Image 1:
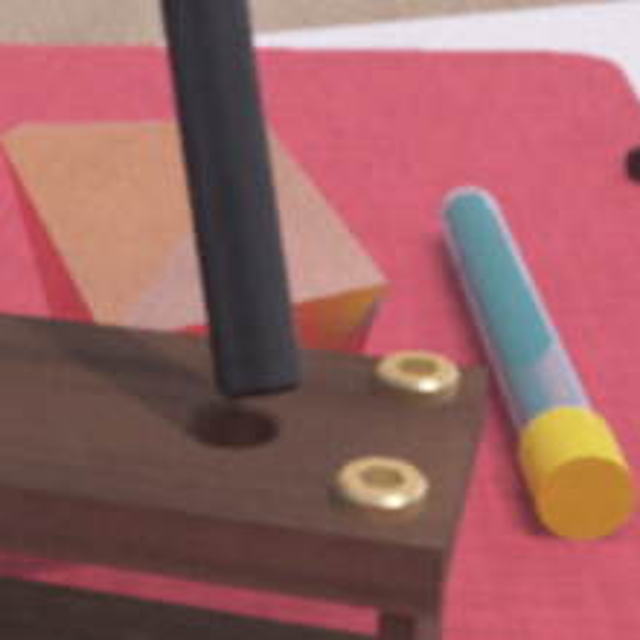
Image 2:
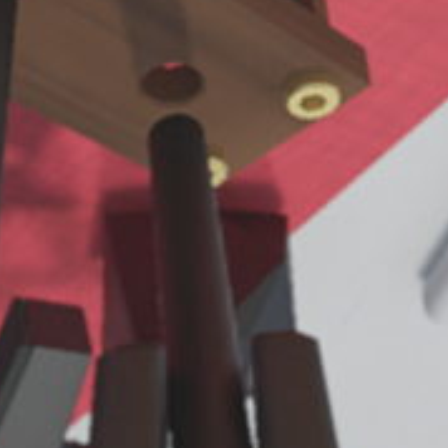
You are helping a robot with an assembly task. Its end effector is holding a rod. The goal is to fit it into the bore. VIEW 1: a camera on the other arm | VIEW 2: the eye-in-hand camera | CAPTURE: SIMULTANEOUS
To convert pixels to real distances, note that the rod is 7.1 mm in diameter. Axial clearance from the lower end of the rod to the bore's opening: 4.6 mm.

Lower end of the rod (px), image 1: (260, 393)
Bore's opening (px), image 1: (232, 424)
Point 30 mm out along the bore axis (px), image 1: (237, 77)
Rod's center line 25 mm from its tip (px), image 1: (215, 84)
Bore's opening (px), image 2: (172, 86)
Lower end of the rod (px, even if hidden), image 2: (176, 135)
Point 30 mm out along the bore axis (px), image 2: (180, 316)
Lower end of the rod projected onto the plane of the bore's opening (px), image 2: (174, 105)
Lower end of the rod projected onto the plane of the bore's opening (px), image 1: (259, 442)
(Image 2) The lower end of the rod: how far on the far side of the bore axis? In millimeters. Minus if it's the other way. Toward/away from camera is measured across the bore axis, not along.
3.8
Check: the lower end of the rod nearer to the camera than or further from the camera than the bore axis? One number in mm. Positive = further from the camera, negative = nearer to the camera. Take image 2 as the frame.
3.8
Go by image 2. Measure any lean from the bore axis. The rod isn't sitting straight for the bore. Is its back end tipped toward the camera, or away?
Toward
